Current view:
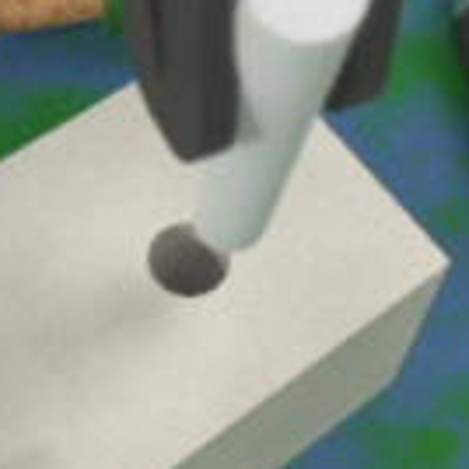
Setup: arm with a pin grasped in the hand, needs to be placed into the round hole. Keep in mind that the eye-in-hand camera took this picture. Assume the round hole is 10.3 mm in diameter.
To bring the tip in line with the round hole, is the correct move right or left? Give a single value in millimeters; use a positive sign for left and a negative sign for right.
3.8
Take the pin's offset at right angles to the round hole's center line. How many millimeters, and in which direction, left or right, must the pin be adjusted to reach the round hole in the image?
3.8 mm, left
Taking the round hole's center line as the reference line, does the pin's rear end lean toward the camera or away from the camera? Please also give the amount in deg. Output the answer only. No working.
Toward, 15.7°
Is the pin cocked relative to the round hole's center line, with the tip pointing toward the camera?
No
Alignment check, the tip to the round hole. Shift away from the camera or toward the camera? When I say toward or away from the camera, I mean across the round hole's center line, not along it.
Away
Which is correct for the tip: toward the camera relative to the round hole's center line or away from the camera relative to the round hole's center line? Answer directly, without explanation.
Toward
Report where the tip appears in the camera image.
(230, 215)
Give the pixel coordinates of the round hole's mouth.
(189, 259)
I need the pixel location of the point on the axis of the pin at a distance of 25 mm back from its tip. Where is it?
(248, 160)
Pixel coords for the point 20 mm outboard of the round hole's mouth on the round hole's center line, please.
(202, 181)
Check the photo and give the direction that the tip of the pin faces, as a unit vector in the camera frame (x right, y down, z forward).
[-0.14, 0.27, 0.95]
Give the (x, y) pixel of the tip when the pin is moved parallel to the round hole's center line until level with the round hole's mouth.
(210, 311)
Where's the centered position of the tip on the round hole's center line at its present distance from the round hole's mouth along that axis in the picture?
(206, 159)
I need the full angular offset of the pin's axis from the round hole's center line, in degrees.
15.8°
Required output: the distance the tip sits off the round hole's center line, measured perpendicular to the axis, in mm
7.4 mm
